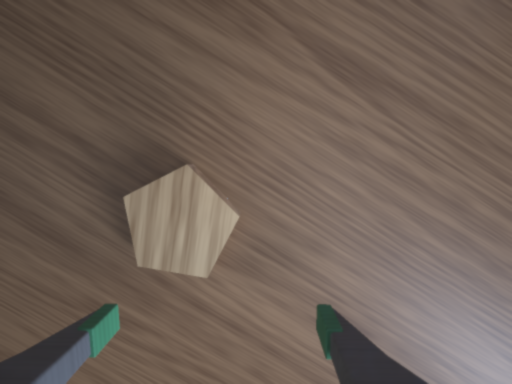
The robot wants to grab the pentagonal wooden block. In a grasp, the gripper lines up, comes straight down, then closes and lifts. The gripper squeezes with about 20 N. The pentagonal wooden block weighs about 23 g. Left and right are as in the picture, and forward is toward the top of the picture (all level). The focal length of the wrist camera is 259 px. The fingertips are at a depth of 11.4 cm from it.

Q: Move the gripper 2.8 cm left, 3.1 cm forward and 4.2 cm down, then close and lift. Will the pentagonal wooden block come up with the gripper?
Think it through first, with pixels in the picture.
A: Open fingertips: (108, 224) and (254, 224)
Their height above the table: 0.8 cm
Way in: clear.
The fingers overlap it by 0.5 cm from their tips.
Width at the pads: 6.3 cm
Once gripped, the pads press on it about 20° from head-on.
Weight: about 23 g
Center of mass: (182, 222), 0.2 cm horizontally from the middle of where it's gripped
The pads can hold that.
Answer: Yes.
